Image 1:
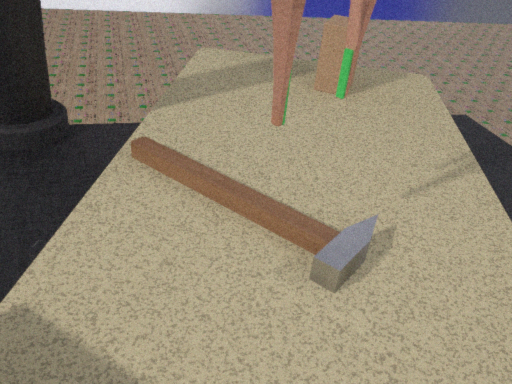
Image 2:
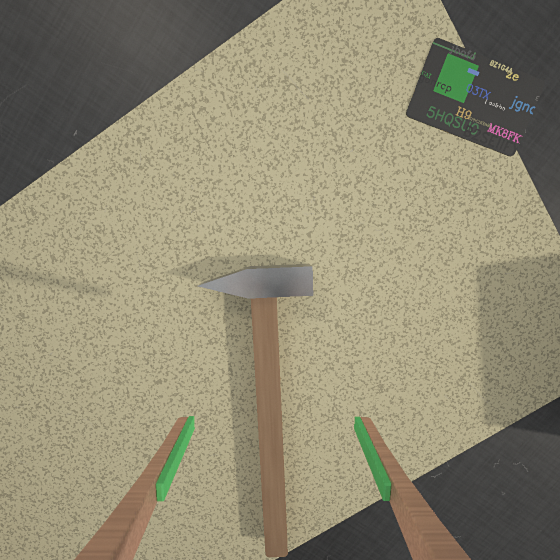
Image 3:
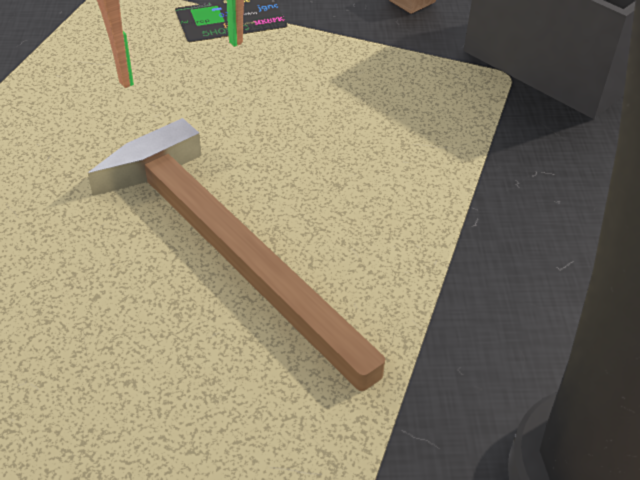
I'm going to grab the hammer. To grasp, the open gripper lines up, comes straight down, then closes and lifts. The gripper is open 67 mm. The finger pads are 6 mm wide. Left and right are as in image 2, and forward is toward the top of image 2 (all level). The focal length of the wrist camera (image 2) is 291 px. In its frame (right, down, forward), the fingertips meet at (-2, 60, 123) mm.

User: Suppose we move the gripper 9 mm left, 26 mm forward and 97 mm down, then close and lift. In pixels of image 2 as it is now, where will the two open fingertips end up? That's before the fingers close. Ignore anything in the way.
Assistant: (218, 306) and (309, 307)

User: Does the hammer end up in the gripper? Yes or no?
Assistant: Yes
